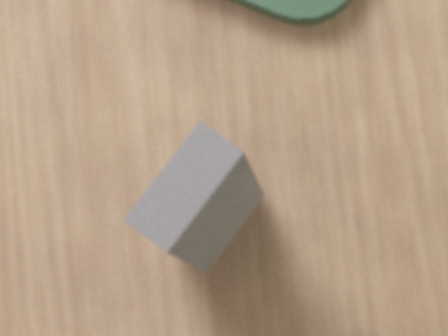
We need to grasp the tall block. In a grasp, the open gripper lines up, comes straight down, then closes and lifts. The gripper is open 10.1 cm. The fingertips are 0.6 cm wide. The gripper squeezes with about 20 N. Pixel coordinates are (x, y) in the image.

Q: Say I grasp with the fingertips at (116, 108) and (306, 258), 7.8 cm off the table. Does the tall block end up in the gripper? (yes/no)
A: yes
